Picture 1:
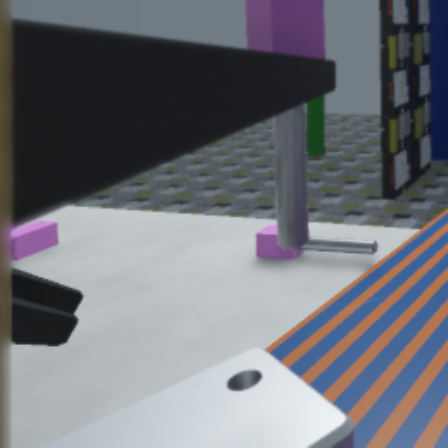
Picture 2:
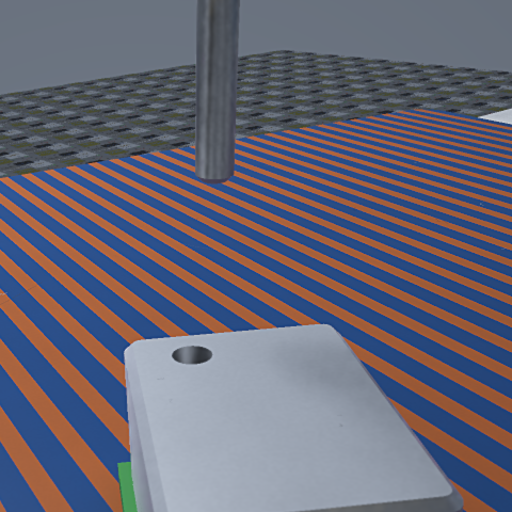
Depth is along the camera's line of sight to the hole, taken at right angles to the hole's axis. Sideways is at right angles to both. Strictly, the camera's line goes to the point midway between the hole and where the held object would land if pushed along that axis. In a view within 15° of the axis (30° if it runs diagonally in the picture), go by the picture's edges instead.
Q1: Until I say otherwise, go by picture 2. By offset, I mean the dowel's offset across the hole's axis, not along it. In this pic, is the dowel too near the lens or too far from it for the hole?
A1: Too far
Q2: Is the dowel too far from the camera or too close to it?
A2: Too far from the camera, by 9.9 mm.
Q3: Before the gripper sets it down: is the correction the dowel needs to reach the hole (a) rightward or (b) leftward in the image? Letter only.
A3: b
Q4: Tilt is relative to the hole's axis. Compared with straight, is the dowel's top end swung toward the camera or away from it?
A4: The top end is swung toward the camera.
